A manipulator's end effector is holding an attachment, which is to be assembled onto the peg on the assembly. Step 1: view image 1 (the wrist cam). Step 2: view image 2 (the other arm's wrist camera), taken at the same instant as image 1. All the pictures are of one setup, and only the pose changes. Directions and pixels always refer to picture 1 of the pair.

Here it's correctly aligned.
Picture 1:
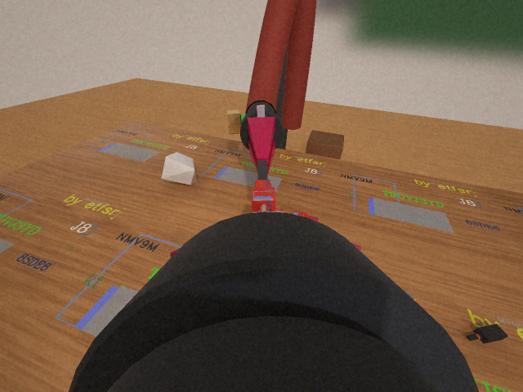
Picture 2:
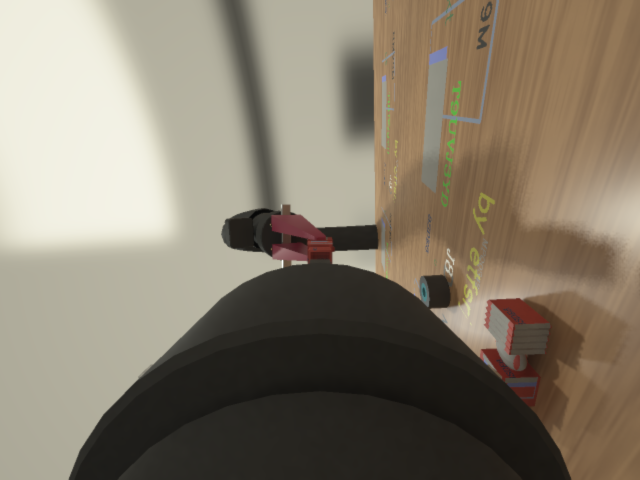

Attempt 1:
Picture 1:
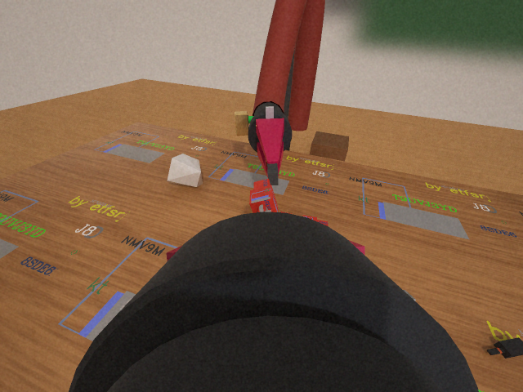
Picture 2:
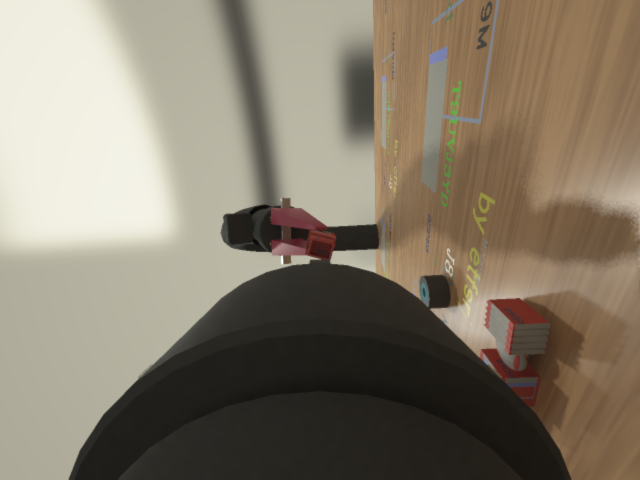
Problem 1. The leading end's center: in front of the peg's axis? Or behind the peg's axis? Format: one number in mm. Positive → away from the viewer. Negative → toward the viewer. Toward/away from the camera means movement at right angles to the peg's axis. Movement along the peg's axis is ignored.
0

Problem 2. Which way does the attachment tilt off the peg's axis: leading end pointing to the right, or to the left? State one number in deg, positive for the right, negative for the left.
-1

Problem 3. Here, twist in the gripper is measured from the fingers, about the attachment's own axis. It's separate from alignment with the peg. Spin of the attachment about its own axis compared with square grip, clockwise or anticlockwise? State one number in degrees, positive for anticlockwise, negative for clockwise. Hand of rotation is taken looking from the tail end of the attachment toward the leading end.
+14
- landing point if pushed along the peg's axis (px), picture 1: (263, 179)
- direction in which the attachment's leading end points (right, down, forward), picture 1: [-0.01, -0.55, 0.83]
